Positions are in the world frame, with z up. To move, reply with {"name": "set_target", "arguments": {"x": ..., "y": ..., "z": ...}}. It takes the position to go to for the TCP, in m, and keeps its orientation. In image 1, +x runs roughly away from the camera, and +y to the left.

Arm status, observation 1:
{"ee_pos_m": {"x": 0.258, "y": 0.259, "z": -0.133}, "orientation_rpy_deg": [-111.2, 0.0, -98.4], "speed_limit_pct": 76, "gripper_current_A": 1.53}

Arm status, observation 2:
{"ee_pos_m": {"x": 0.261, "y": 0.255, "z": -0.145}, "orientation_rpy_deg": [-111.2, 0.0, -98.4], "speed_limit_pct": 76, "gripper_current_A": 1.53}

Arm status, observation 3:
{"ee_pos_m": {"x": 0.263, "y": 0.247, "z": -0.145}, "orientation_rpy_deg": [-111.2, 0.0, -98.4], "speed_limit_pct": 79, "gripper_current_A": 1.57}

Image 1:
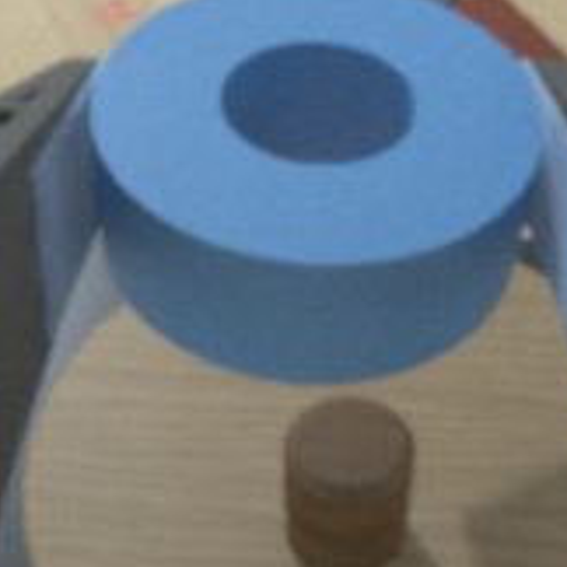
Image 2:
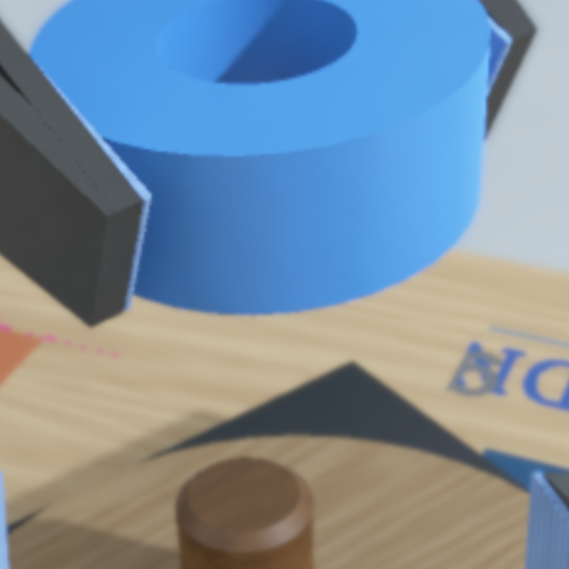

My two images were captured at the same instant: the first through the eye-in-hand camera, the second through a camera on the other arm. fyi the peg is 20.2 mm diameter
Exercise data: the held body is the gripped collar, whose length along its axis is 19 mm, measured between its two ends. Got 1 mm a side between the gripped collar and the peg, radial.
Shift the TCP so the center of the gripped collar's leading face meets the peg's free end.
{"name": "set_target", "arguments": {"x": 0.262, "y": 0.241, "z": -0.191}}
